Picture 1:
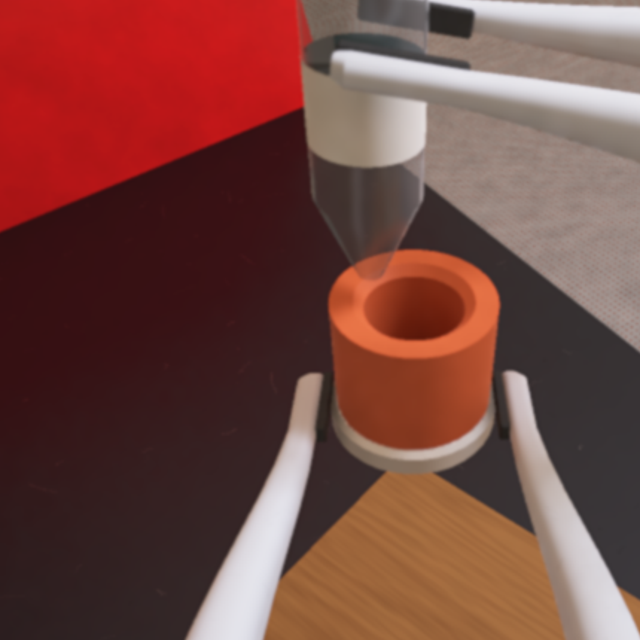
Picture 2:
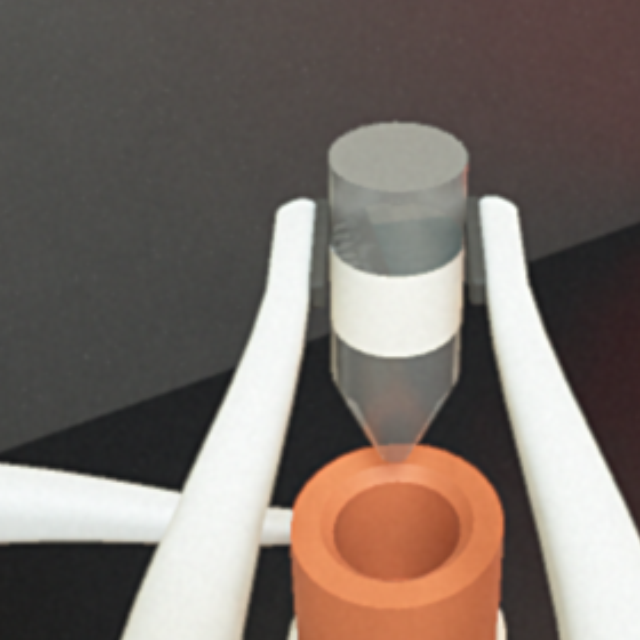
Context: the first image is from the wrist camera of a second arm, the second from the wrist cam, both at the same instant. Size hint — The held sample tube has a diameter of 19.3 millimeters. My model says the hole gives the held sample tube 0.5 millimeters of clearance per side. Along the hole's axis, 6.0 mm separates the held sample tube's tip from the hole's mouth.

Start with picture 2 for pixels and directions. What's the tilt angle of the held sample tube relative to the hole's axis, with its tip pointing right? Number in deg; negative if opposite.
-1
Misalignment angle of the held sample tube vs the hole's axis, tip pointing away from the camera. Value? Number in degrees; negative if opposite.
0
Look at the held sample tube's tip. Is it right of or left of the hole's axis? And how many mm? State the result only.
left, 0.3 mm
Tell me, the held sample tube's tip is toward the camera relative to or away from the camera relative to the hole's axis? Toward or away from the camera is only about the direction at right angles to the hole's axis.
away
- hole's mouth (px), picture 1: [414, 299]
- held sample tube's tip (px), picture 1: [370, 273]
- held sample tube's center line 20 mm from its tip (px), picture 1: [367, 179]
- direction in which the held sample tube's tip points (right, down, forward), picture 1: [-0.06, 0.75, 0.66]
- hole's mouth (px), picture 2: [397, 519]
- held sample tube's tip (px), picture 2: [394, 452]
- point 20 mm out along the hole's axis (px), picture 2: [396, 422]
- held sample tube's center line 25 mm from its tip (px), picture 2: [396, 328]
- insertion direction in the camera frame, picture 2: [-0.03, 0.89, 0.46]
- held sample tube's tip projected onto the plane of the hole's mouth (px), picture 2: [394, 480]
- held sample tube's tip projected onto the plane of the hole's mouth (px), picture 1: [371, 297]
